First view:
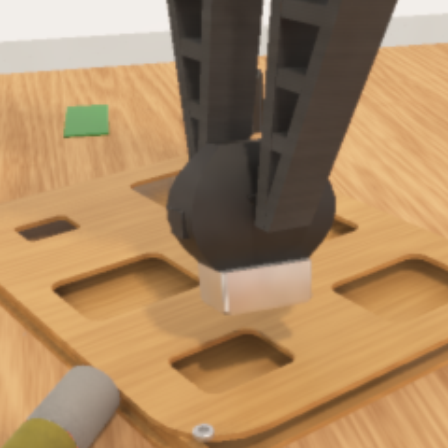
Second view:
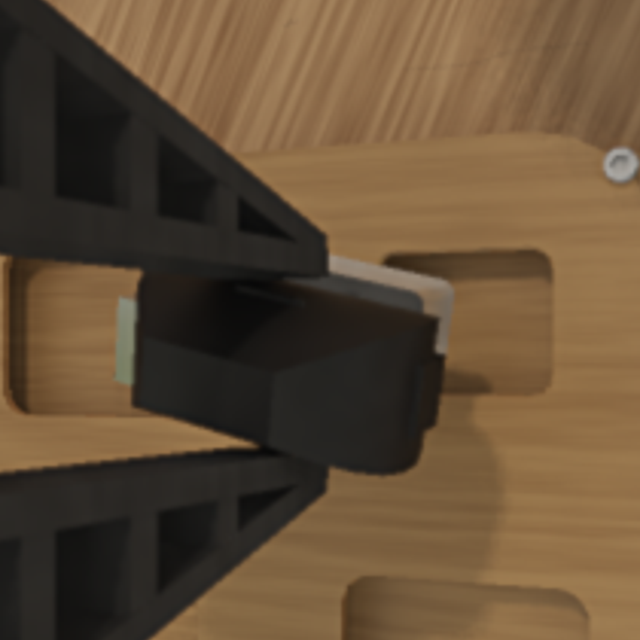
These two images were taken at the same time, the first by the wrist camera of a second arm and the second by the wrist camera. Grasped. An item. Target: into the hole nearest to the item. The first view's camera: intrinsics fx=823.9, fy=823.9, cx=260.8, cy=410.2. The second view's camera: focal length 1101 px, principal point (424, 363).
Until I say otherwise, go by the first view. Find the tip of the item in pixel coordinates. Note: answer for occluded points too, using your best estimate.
(256, 301)
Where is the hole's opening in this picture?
(231, 358)
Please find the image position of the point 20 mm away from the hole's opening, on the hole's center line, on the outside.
(228, 285)
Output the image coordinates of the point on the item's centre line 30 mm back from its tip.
(249, 173)
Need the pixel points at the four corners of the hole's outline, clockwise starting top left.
(164, 359), (249, 325), (299, 357), (211, 396)
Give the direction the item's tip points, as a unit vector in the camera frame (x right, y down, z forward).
[0.05, 0.92, 0.38]
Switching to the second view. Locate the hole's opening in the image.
(460, 323)
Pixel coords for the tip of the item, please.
(372, 326)
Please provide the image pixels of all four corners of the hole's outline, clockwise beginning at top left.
(374, 254), (552, 248), (552, 396), (374, 394)
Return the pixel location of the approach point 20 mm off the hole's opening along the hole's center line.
(412, 317)
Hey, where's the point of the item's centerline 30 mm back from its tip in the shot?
(243, 375)
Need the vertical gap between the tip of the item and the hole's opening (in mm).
12.7 mm
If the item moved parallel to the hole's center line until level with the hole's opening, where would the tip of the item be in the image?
(405, 329)
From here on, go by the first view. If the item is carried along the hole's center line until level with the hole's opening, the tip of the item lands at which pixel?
(257, 346)
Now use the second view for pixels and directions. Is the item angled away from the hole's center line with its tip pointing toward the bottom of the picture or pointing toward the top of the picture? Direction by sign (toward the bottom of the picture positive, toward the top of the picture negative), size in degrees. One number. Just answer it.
-13
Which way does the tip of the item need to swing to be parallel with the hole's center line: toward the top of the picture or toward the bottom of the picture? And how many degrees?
Down, 13°
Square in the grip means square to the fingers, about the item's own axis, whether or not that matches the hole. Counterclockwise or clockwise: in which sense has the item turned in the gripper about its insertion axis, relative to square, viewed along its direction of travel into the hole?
Clockwise
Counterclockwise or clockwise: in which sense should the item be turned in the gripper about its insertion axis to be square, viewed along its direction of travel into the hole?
Counterclockwise
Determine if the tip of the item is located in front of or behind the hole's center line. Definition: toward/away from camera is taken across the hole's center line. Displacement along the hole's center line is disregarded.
Behind
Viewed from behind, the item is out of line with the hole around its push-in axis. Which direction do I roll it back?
Counterclockwise
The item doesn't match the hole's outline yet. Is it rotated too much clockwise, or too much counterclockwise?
It's rotated too much clockwise.
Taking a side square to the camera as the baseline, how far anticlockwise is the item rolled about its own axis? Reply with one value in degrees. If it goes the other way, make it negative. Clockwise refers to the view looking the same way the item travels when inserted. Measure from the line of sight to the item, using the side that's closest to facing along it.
-31
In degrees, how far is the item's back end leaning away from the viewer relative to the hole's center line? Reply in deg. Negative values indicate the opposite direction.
5
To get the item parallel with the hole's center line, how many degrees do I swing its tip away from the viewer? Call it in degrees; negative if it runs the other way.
5
